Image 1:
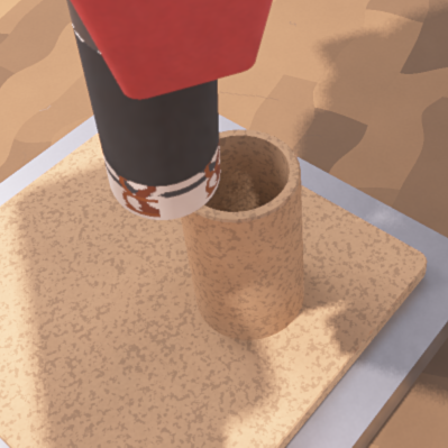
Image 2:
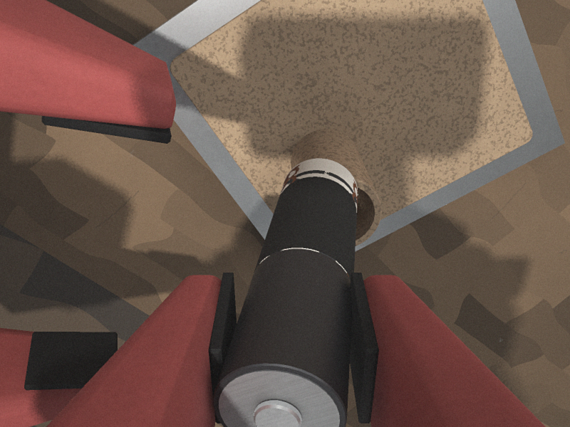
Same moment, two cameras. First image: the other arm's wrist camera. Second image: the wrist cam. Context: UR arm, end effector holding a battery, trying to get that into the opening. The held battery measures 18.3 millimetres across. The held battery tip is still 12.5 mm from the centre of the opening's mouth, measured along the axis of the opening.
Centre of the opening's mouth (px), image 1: [236, 171]
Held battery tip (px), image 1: [165, 173]
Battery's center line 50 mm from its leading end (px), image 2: [293, 336]
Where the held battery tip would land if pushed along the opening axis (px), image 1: [174, 221]

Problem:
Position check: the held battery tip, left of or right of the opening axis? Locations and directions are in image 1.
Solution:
Left
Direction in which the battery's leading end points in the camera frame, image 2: [0.14, -0.50, 0.86]

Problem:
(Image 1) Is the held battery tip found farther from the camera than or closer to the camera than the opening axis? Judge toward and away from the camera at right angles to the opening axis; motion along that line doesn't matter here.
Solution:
Closer

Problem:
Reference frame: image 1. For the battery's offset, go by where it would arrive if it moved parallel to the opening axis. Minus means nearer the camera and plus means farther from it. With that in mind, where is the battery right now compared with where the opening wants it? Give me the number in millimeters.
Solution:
-9.6 mm
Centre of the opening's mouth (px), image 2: [340, 215]
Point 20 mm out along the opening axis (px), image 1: [228, 90]
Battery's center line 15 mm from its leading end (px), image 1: [157, 118]
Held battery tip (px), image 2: [320, 192]

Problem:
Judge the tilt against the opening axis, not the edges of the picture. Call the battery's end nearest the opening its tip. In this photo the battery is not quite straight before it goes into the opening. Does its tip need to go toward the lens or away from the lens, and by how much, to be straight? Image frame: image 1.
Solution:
Toward the lens, 10.6°

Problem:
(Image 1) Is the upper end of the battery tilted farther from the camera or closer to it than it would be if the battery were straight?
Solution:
closer

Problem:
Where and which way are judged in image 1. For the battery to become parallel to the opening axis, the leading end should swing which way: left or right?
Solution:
Right

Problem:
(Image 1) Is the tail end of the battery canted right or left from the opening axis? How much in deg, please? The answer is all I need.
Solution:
Right, 2.7°
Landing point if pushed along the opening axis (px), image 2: [315, 170]
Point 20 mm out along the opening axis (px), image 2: [351, 255]
